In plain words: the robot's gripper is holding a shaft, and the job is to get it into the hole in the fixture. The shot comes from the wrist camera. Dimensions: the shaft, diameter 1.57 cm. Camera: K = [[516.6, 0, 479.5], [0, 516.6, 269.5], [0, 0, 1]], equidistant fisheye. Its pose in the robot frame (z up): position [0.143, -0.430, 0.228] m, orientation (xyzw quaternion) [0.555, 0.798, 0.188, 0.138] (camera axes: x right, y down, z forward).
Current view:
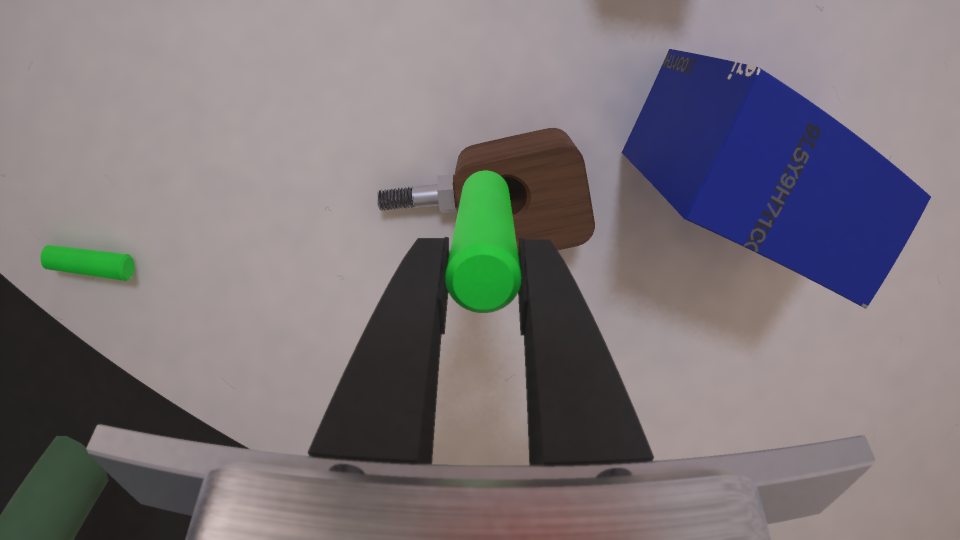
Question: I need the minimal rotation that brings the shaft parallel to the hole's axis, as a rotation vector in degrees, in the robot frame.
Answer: [-2, 4, 0]
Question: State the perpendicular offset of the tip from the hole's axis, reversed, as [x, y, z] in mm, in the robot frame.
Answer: [8.4, 11.9, 0.0]
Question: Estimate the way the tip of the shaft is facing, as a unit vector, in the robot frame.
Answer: [0.06, 0.03, -1.00]
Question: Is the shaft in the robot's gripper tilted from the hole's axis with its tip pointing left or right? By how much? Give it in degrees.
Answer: 0°
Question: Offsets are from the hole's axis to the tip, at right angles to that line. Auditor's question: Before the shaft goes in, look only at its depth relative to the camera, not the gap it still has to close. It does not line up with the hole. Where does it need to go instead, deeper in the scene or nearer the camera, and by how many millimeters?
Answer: Deeper in the scene, 13 mm
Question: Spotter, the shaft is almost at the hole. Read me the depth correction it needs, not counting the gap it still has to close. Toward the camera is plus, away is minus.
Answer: -13 mm
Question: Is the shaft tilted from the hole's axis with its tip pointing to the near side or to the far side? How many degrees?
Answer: 4° to the far side
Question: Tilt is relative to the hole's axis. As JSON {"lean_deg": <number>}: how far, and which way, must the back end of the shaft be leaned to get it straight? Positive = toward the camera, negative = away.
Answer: {"lean_deg": -4}
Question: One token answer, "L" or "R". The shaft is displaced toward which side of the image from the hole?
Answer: L
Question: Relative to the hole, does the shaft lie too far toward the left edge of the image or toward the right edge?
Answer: It lies too far toward the left edge.
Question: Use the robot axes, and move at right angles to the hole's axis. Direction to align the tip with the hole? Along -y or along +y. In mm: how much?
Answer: 12 mm +y
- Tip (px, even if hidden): (485, 192)
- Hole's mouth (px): (506, 198)
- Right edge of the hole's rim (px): (527, 197)
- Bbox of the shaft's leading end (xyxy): [467, 174, 503, 209]
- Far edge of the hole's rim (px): (507, 217)
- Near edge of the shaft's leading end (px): (484, 174)
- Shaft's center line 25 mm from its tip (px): (484, 213)
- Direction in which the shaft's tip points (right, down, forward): [0.02, -0.39, 0.92]
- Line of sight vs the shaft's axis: 14°
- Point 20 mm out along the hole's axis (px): (508, 216)
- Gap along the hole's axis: 29 mm
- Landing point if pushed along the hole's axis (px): (485, 168)
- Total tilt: 4°
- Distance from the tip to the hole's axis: 15 mm
